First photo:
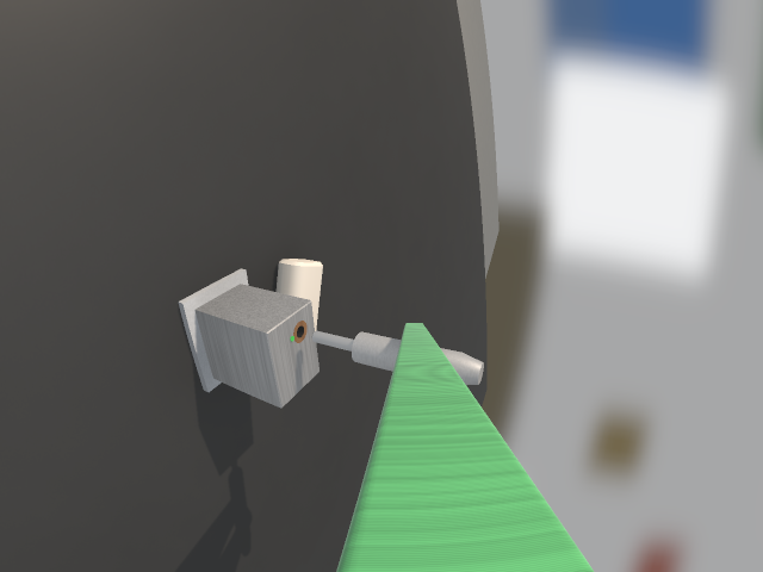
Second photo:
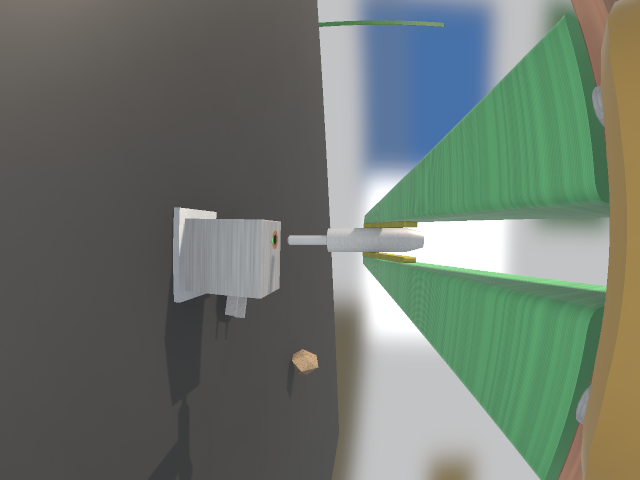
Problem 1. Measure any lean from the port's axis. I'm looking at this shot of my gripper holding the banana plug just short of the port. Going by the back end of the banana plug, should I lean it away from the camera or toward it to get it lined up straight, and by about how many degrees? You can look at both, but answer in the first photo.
Away from the camera, 1.7°

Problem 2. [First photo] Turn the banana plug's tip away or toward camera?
toward
